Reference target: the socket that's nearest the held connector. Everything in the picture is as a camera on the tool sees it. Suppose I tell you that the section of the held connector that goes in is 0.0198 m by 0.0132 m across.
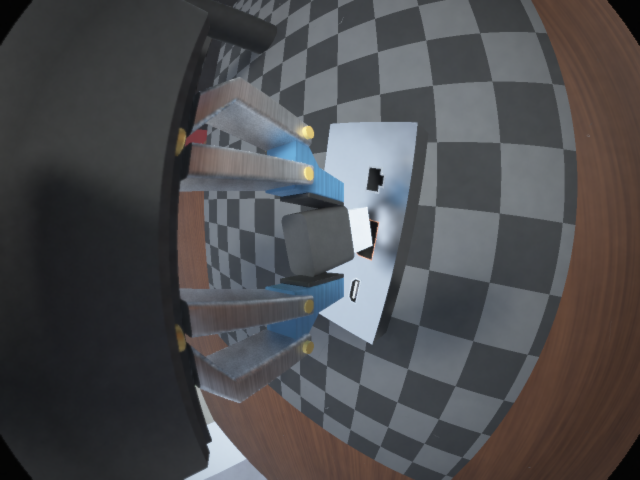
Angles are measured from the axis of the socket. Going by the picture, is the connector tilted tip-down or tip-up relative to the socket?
tip-up
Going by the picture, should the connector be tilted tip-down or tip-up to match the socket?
tip-down
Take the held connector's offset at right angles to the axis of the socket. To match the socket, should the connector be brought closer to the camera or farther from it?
Farther
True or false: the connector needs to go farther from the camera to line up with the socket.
True
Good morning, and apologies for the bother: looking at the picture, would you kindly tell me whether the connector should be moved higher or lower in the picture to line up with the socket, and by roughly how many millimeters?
Lower, by 6.4 mm
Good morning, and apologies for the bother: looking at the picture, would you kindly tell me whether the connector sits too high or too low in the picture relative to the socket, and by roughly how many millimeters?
Too high, by 6.4 mm
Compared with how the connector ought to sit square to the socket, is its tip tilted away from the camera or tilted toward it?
Toward it
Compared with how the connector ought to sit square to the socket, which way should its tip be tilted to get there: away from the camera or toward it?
Away from the camera
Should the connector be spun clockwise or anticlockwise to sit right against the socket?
clockwise
